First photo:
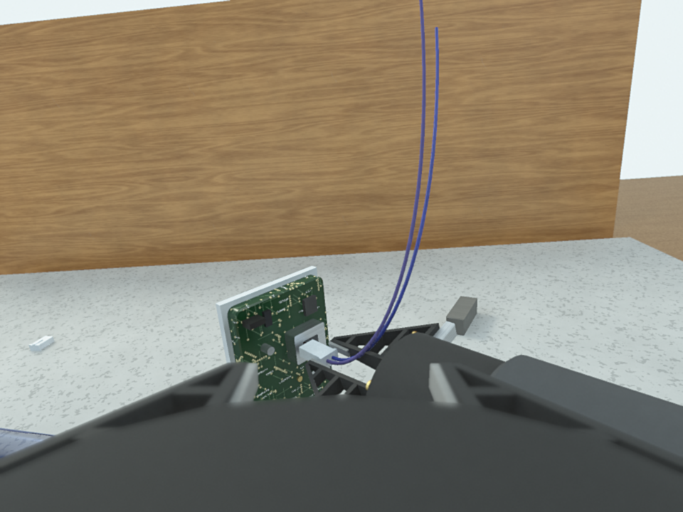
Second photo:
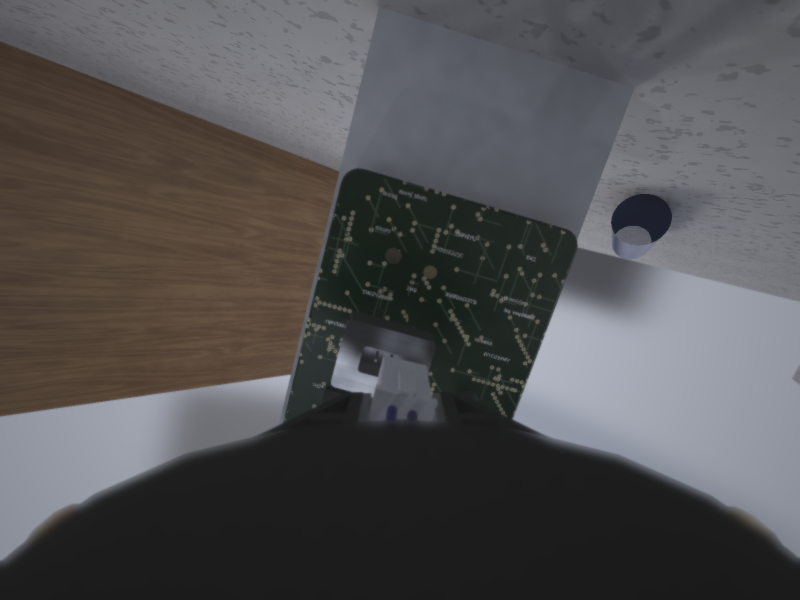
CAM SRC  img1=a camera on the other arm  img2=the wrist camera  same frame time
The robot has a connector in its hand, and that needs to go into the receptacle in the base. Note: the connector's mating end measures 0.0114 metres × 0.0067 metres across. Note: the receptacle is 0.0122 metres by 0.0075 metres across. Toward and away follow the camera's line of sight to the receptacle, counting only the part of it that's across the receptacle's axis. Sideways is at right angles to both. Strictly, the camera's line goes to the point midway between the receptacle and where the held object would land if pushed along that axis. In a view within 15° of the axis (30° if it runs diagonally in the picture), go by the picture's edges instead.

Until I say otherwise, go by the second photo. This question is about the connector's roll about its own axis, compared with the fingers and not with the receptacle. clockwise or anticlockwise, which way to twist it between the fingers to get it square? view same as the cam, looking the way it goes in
anticlockwise
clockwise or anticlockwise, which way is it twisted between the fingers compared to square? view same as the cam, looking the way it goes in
clockwise
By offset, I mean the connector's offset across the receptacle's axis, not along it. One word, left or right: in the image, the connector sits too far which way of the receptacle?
right
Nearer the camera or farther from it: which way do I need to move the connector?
Nearer the camera.
